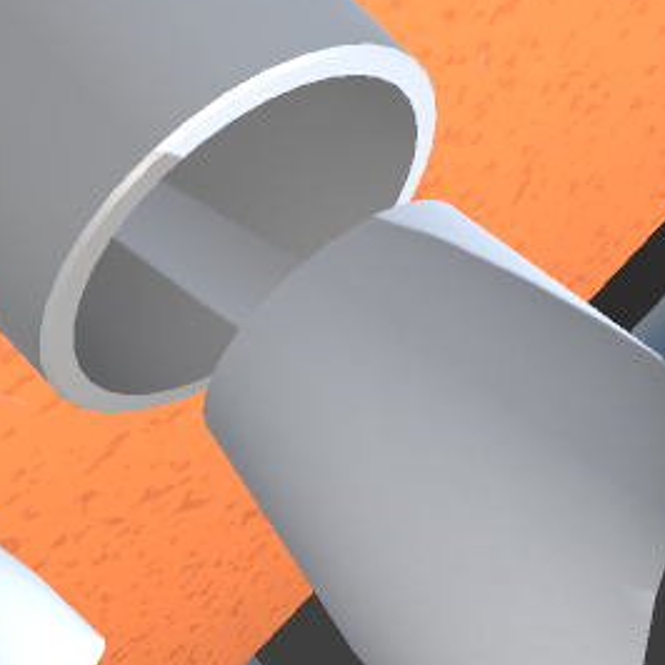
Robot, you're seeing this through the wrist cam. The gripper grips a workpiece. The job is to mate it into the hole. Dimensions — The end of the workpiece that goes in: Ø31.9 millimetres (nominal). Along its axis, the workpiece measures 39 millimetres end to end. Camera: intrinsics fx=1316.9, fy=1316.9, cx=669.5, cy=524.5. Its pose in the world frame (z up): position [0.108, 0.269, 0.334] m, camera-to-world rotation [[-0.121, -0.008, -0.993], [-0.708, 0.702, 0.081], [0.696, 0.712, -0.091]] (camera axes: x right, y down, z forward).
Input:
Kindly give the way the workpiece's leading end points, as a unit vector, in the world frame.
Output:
[0.00, 0.00, -1.00]

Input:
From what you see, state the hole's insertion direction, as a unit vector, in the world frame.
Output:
[0.00, 0.00, -1.00]

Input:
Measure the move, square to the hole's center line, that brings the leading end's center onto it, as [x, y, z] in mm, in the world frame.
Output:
[-0.2, 0.2, 0.0]

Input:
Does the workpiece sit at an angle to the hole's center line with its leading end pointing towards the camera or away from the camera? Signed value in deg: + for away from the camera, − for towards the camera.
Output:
0

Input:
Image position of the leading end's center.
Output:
[338, 324]

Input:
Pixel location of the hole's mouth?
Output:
[258, 244]

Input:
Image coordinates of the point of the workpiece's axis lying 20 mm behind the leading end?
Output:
[515, 508]

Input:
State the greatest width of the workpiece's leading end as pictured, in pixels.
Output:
330

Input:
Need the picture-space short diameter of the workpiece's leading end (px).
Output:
124

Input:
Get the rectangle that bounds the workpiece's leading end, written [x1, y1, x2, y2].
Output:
[204, 199, 460, 440]

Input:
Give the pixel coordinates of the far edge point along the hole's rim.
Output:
[315, 304]

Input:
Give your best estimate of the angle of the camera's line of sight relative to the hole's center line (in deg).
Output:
65

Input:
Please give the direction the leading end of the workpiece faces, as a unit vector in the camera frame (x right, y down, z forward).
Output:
[-0.70, -0.71, 0.09]

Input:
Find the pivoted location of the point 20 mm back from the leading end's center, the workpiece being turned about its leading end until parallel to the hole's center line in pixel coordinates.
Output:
[515, 508]

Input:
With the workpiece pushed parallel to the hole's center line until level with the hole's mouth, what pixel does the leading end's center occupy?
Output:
[258, 242]

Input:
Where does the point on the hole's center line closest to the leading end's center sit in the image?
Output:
[337, 327]

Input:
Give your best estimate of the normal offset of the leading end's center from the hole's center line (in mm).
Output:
0.3
